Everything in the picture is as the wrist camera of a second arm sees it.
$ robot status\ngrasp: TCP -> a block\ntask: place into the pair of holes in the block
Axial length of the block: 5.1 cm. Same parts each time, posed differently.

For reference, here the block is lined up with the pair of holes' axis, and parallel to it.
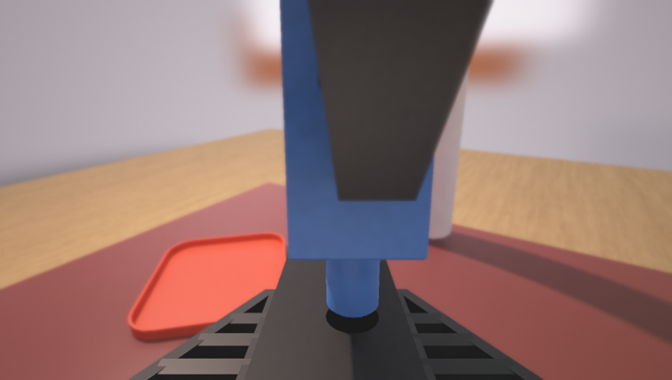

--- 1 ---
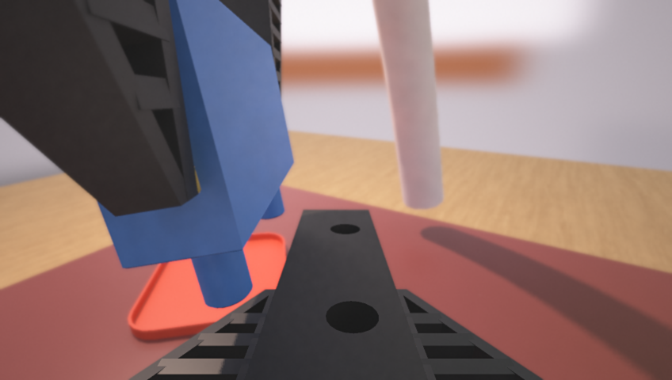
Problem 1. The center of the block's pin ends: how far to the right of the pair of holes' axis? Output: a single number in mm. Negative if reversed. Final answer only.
-22.3

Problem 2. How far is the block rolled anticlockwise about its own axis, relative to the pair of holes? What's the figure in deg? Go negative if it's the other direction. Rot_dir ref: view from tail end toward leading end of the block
1

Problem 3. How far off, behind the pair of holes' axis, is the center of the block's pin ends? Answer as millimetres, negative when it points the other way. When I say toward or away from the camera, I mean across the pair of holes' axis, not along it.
7.8

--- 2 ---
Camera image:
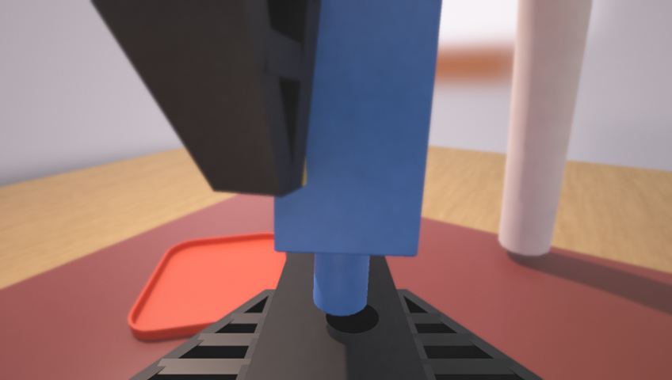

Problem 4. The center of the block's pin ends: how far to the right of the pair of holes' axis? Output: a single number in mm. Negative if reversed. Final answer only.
-2.2

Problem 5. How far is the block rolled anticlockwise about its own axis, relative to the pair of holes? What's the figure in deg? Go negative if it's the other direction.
0

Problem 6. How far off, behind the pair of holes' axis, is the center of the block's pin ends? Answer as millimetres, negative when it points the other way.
-1.3

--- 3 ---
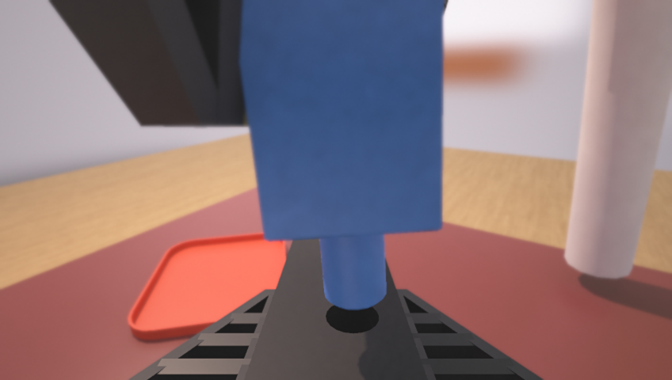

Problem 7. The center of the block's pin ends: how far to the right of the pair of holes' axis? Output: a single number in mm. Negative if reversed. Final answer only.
0.6

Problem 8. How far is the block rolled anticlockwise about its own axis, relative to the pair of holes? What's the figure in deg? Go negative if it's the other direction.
-1

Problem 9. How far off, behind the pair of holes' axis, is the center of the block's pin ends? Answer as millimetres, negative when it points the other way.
-7.7

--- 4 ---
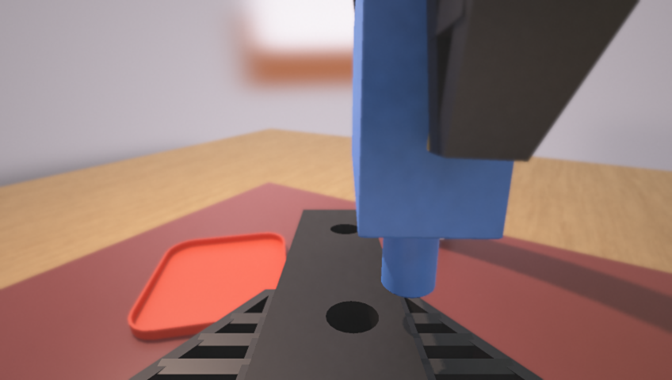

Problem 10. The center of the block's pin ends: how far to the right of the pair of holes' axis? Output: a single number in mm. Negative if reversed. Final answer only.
10.0

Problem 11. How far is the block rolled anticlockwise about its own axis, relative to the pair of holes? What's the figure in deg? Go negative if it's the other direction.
-2

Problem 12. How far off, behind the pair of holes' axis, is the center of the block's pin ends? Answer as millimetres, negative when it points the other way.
1.1

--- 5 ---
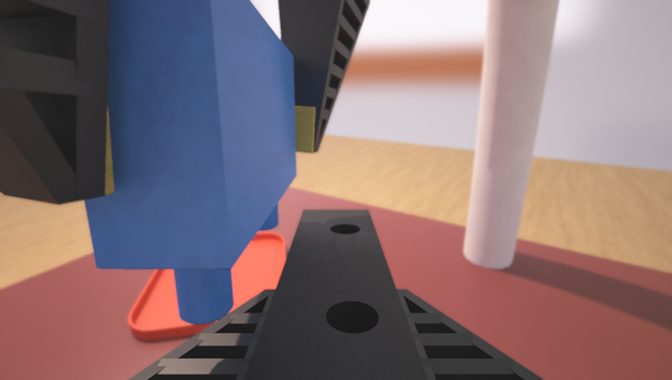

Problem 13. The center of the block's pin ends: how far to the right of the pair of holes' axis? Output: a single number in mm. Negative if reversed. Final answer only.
-24.7

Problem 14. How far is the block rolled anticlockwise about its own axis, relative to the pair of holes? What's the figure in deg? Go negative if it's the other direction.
-1

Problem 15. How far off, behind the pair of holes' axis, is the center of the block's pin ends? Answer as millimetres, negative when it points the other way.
3.8
